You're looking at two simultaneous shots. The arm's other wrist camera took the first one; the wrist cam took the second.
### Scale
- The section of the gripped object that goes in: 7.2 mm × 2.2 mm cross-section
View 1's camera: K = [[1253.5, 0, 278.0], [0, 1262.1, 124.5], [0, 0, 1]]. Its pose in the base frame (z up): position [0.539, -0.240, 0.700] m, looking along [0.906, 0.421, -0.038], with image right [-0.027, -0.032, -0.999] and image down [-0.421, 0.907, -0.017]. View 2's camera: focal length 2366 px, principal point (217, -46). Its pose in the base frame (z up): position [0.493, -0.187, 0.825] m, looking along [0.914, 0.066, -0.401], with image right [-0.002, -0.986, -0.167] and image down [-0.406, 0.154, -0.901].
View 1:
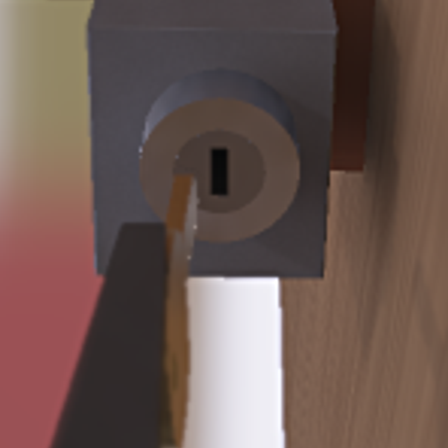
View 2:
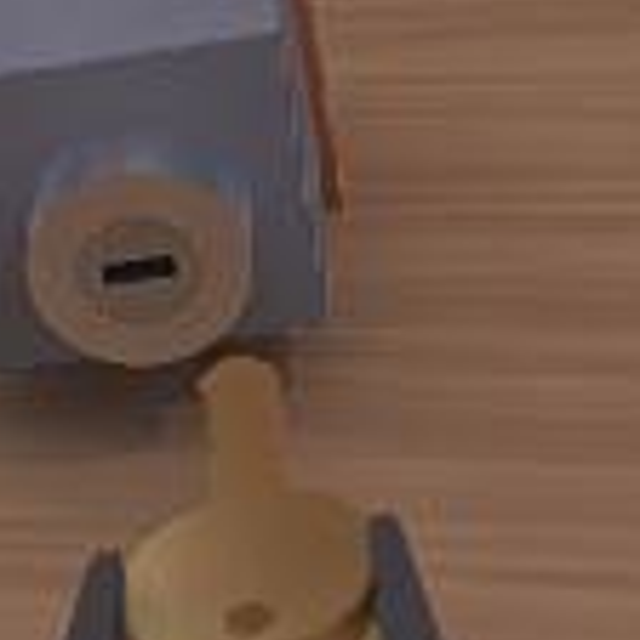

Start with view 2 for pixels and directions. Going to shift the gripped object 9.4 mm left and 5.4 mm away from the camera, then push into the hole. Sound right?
Not yet. Tilt the gripped object's tail end 2° away from the camera, pivoting on its leading end. Turn it 4° clockwise, as seen from its tail end. Then make that move, and guide it straight in.
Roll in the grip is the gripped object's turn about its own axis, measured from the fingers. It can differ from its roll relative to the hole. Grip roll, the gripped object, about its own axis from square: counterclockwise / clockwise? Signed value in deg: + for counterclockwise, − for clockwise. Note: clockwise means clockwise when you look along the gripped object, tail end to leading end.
4
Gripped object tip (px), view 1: (187, 191)
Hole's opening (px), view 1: (219, 172)
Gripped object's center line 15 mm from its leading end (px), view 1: (177, 251)
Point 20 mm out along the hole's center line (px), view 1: (217, 243)
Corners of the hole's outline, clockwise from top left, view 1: (210, 148), (228, 148), (227, 195), (210, 195)
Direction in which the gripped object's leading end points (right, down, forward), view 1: [0.01, -0.39, 0.92]
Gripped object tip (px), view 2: (236, 367)
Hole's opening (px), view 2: (139, 270)
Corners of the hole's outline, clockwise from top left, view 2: (100, 265), (173, 254), (178, 275), (105, 286)
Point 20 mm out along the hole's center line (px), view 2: (133, 382)
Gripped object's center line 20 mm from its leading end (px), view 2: (245, 495)
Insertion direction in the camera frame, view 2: [0.00, -0.41, 0.91]
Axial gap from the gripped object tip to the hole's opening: 25.2 mm
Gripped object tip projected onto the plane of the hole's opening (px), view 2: (233, 225)
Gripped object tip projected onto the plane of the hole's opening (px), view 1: (194, 105)
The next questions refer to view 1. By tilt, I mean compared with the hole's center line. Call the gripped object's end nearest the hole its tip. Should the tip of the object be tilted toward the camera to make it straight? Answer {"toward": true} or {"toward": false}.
{"toward": true}
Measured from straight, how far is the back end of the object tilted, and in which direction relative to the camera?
2°, toward the camera
